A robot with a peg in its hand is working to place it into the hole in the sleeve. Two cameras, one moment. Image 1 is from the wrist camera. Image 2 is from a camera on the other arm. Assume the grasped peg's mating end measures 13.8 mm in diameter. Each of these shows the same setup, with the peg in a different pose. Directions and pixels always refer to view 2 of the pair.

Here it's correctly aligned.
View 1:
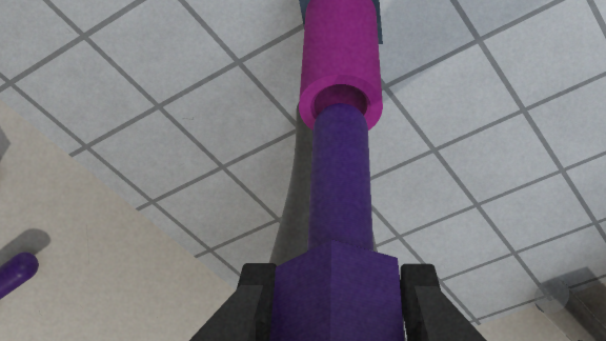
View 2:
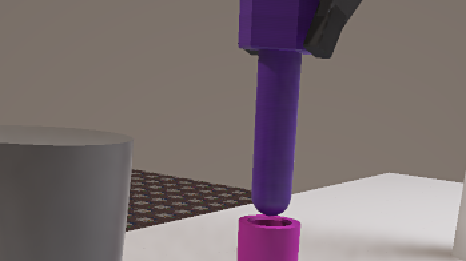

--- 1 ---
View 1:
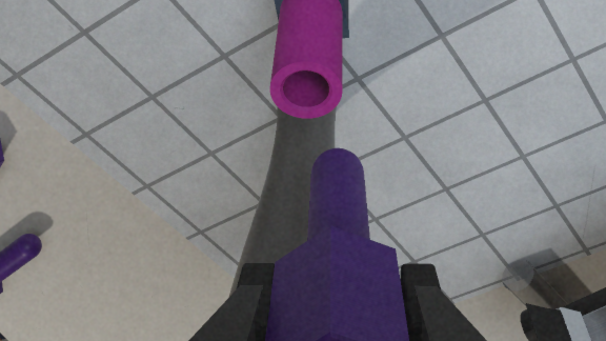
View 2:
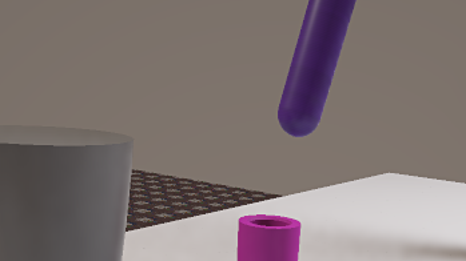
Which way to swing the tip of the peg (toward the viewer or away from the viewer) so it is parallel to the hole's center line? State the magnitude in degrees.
Away, 11 degrees
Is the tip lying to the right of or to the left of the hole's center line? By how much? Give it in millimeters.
Right, 5.8 mm
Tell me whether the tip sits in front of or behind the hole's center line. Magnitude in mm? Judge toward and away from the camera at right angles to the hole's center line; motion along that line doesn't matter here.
In front, 7.7 mm
